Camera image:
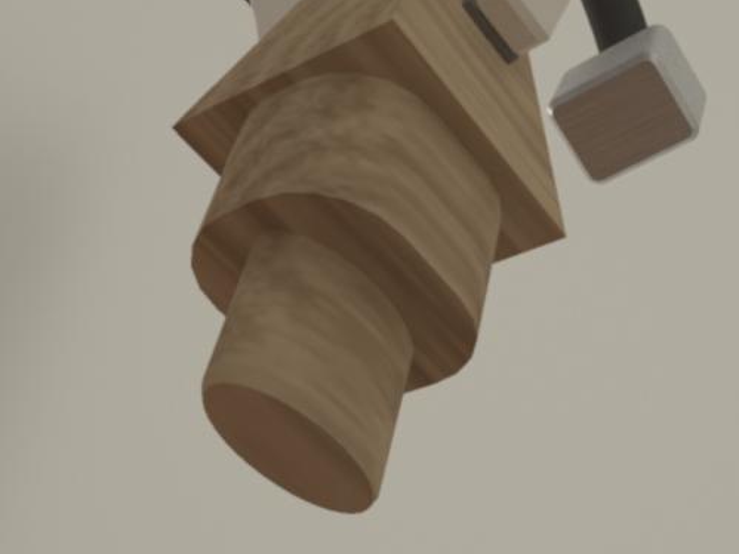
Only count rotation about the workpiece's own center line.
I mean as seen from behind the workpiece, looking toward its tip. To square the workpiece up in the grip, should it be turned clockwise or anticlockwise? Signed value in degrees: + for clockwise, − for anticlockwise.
2
